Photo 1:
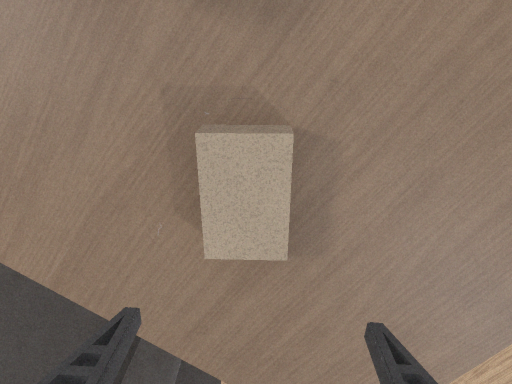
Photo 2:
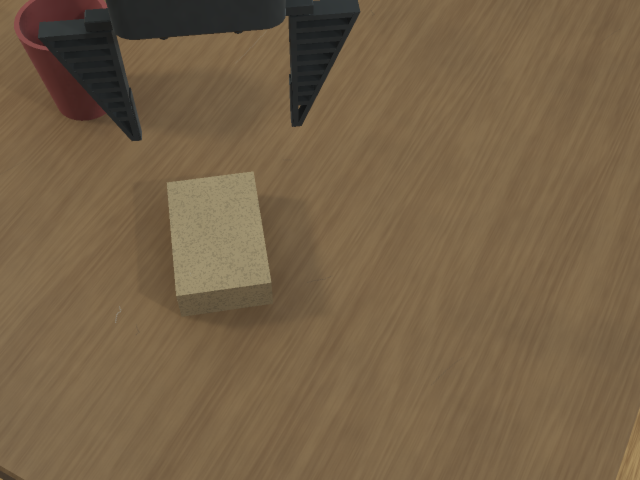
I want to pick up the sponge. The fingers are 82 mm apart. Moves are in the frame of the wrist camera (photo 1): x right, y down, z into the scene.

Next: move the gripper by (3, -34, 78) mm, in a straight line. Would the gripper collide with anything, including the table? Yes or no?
No

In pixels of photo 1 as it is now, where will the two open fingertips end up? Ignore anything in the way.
(192, 210) and (325, 218)

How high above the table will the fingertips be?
37 mm
